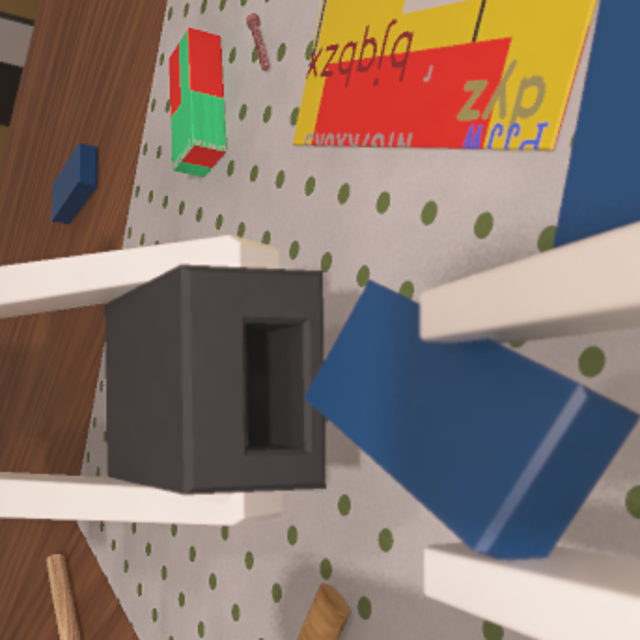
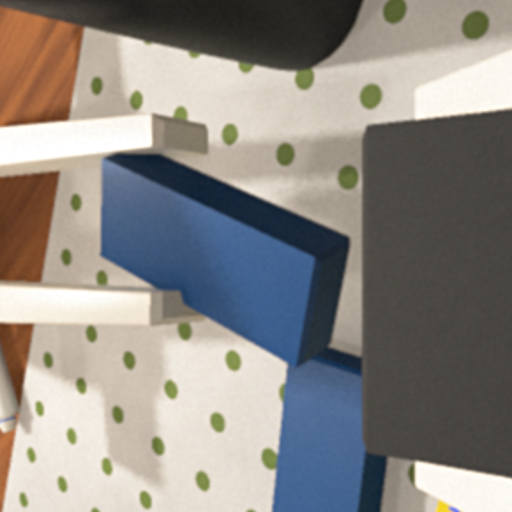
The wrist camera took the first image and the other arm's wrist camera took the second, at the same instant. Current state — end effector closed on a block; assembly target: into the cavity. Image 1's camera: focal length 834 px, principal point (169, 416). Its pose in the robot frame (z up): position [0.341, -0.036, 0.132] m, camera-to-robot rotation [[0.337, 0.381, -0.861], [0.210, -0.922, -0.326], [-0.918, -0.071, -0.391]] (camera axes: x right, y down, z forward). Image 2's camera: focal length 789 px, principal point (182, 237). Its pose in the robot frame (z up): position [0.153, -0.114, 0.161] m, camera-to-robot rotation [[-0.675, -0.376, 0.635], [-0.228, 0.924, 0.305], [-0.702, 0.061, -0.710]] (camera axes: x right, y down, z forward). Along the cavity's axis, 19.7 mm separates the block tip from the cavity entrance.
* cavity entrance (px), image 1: (277, 386)
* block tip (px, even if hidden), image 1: (358, 349)
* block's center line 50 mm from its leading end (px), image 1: (539, 471)
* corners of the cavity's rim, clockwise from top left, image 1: (247, 322), (305, 323), (307, 449), (249, 450)
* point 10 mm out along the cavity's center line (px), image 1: (301, 384)
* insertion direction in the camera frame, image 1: [-0.32, 0.01, 0.95]
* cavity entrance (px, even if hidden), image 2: (417, 275)
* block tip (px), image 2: (326, 305)
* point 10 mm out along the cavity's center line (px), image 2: (359, 274)
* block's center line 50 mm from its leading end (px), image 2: (130, 206)
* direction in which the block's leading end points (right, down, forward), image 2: [0.74, 0.37, -0.56]
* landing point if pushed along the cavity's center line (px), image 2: (434, 311)
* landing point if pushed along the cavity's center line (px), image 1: (305, 357)
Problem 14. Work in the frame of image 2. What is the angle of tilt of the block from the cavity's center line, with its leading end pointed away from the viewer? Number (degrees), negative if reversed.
4.7
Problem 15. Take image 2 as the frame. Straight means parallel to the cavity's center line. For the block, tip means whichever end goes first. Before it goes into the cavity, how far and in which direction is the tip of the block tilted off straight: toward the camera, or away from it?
4.7° away from the camera
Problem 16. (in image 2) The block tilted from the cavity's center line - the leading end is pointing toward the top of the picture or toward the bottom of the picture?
down
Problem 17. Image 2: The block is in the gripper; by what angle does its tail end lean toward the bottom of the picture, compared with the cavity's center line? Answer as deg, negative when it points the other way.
-22.3
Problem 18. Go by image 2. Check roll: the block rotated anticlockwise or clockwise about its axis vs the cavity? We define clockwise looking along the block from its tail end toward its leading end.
clockwise
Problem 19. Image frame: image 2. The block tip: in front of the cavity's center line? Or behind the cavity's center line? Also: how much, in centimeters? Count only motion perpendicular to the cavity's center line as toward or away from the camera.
behind, 0.64 cm
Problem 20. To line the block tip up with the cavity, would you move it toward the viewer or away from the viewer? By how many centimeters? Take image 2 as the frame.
toward, 0.64 cm
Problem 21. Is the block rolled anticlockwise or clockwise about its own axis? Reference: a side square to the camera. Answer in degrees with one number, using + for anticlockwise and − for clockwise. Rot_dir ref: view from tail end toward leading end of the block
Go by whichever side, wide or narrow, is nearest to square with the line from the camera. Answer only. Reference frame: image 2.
-36.0
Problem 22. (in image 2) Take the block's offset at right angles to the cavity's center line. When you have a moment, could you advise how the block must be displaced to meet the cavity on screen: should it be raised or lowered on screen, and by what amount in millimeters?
Raised, 5.5 mm
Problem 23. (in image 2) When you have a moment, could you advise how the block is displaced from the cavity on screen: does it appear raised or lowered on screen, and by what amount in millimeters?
Lowered, 5.5 mm
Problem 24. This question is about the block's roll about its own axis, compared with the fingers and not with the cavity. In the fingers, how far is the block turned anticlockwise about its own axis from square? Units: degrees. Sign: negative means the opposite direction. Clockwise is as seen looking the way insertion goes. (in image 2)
-21.8
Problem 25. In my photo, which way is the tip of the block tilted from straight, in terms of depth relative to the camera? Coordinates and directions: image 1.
Away from the camera
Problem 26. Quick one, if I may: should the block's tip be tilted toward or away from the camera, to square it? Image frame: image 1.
Toward
